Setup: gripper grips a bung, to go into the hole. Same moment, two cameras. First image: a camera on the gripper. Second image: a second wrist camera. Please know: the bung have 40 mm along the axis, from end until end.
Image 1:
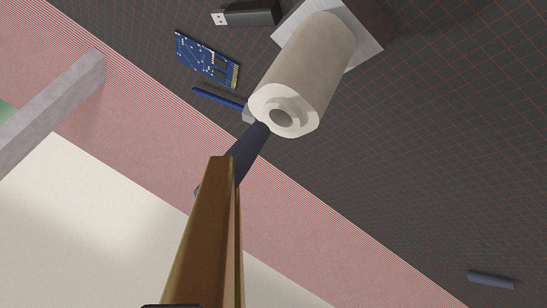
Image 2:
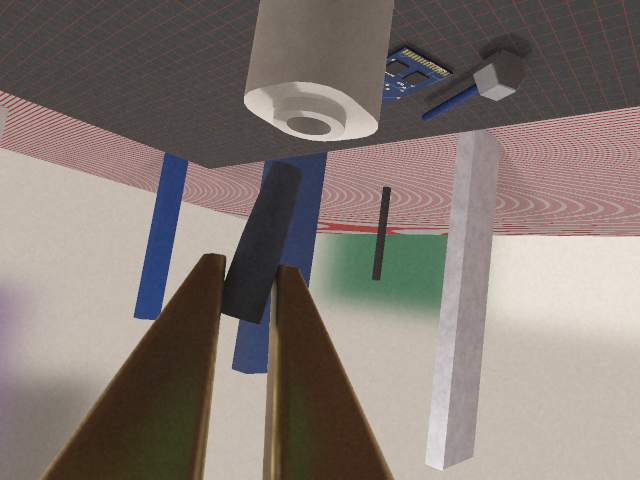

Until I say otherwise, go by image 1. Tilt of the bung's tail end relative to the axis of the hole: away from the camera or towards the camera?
Towards

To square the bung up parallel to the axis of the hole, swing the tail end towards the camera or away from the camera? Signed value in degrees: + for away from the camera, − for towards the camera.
8.9

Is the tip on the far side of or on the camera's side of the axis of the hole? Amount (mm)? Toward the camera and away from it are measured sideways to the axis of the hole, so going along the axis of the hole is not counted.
Camera's side, 1.3 mm

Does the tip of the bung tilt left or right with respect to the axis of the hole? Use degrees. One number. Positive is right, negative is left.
4.0

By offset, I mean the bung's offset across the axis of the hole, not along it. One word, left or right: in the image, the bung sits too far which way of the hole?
left

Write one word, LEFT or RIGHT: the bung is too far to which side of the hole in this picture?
LEFT

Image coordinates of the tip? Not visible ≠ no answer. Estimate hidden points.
x=261, y=129

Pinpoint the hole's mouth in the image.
x=280, y=118

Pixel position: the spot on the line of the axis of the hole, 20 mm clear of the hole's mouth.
x=260, y=153

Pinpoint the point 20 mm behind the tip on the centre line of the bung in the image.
x=237, y=161

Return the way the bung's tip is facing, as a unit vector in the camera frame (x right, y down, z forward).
[0.43, -0.66, 0.61]

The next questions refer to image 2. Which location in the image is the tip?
x=287, y=168

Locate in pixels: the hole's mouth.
x=308, y=126

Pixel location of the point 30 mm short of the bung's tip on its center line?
x=250, y=279

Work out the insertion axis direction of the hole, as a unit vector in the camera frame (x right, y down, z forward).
[0.14, -0.98, 0.13]

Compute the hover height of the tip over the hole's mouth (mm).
10.9 mm

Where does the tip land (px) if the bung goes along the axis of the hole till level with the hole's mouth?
x=293, y=128

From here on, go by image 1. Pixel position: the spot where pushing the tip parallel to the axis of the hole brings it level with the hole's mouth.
x=272, y=111
